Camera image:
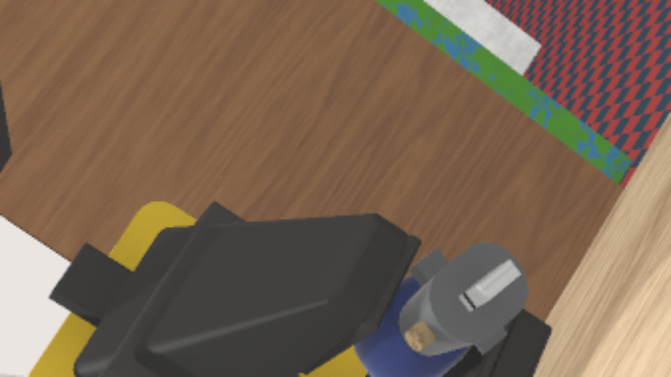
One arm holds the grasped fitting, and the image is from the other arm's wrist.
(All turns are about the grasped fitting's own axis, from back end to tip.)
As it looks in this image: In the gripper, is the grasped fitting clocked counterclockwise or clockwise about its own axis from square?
Clockwise

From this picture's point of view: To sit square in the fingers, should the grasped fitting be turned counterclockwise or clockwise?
Counterclockwise

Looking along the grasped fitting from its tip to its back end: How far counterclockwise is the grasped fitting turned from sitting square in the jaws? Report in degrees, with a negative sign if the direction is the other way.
-23

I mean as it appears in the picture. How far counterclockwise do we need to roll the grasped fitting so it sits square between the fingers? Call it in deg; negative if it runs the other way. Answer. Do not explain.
23
